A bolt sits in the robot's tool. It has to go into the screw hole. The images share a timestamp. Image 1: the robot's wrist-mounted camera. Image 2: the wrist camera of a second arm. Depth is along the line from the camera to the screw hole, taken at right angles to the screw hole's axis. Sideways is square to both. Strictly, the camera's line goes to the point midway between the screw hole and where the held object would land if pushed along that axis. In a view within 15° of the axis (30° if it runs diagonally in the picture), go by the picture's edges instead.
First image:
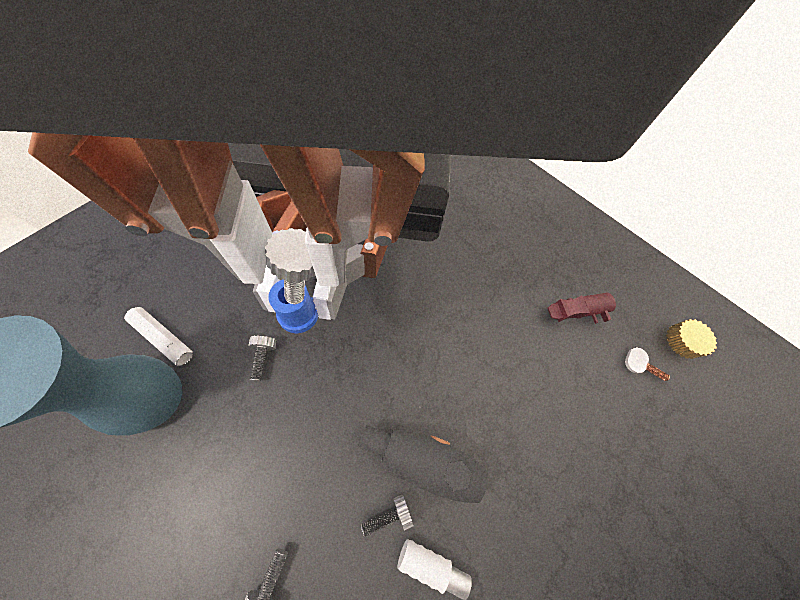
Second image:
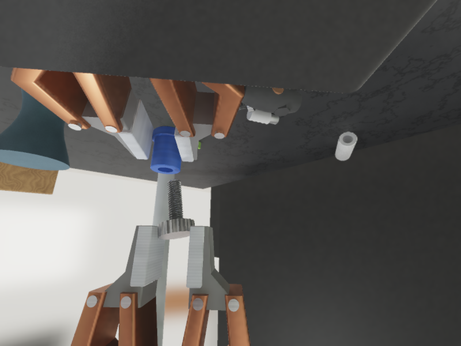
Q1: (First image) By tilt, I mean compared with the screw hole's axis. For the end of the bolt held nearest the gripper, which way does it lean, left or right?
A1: right
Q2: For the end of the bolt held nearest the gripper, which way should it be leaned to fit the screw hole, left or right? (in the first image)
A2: left
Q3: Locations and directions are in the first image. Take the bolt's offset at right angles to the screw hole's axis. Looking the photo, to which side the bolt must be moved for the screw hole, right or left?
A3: Left
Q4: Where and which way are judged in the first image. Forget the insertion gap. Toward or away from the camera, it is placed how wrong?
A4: Too much toward the camera
